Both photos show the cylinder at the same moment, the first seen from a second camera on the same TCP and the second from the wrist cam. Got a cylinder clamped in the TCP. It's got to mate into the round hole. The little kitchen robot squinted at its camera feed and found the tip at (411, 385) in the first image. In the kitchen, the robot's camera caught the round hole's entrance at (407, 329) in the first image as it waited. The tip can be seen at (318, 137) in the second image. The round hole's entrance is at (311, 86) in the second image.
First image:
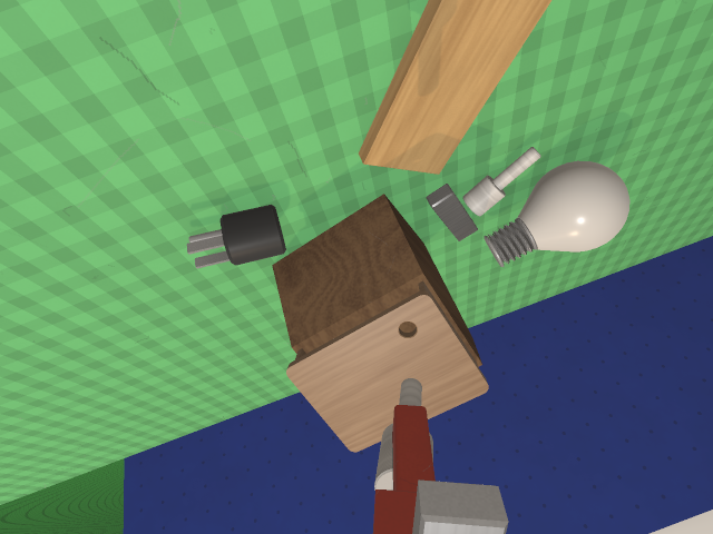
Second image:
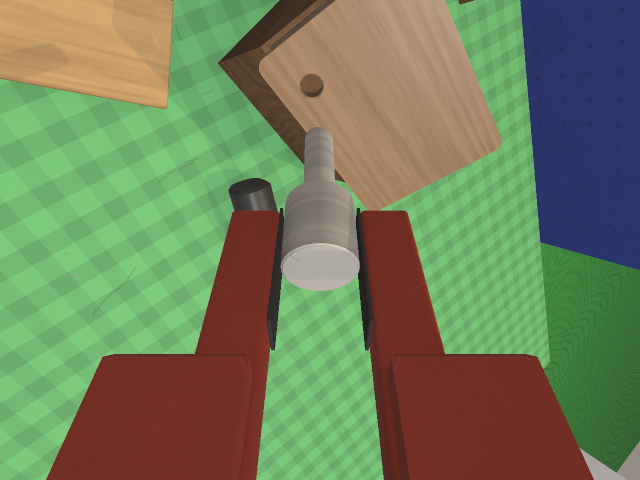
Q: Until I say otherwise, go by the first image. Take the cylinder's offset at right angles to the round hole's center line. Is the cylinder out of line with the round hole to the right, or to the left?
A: left
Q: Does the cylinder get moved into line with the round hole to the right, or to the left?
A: right
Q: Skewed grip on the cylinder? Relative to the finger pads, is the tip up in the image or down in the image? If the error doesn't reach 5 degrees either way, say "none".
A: none
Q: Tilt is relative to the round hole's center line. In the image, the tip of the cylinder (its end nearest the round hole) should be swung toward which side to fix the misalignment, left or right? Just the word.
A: left
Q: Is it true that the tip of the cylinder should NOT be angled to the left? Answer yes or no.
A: no
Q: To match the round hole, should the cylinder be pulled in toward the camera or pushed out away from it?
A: Pulled in
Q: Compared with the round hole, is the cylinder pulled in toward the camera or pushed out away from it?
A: Pushed out
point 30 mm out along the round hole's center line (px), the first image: (411, 365)
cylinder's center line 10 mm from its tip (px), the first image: (410, 401)
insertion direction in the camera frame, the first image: [0.07, -0.37, 0.93]
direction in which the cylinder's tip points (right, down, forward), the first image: [0.17, -0.37, 0.91]
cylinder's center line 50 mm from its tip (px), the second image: (320, 268)
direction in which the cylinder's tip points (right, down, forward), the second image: [-0.01, -0.76, 0.65]
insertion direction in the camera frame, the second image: [0.00, -0.69, 0.73]
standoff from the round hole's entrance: 40.1 mm
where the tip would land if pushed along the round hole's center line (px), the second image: (319, 86)
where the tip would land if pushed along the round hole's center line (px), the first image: (407, 335)
